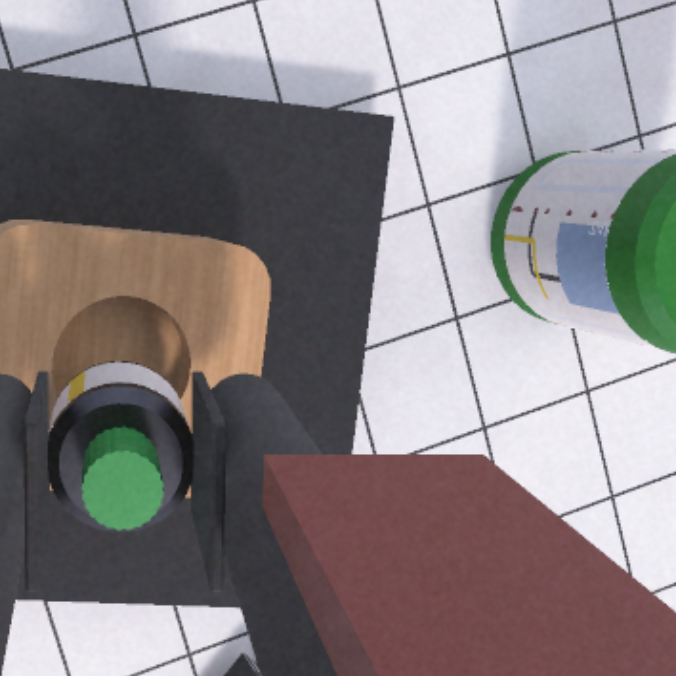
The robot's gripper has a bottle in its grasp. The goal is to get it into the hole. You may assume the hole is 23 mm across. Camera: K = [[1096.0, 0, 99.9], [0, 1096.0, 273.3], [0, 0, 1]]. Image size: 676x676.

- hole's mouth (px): (122, 366)
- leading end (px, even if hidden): (118, 423)
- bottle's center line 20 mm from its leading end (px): (120, 459)
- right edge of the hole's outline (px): (190, 364)
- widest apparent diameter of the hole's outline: 141 px
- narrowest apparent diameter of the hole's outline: 136 px
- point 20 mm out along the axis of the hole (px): (148, 391)
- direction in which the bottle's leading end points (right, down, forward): [0.00, -0.12, 0.99]
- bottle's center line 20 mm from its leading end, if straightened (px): (144, 456)
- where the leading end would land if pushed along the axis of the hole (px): (116, 421)
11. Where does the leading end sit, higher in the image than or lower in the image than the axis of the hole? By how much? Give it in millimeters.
lower, 9 mm
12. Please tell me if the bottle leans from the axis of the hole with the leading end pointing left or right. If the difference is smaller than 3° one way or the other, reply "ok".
right
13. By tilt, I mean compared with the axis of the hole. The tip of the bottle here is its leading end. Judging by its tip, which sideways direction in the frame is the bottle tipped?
Right
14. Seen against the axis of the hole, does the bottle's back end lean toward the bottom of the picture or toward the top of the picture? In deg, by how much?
down, 1°
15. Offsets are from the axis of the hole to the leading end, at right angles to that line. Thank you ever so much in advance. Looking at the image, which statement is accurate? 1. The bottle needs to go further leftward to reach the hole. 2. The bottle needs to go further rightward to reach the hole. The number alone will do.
2
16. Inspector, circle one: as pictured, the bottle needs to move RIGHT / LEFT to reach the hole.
Right
